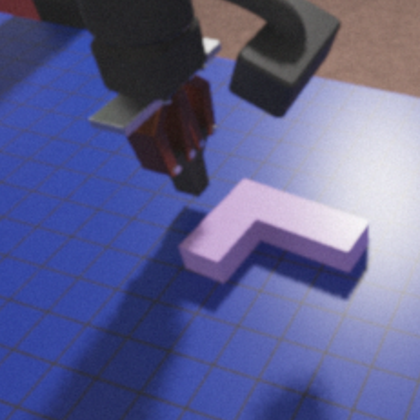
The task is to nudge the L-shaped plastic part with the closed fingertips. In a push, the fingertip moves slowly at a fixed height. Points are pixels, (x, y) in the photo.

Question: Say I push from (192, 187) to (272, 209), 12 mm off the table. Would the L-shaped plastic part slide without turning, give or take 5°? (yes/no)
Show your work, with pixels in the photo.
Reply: In the photo, it goes mostly right.
The center of mass is at (273, 229).
The push's line passes above the center of mass.
Pushing right, above the center of mass, turns it clockwise.
Answer: no
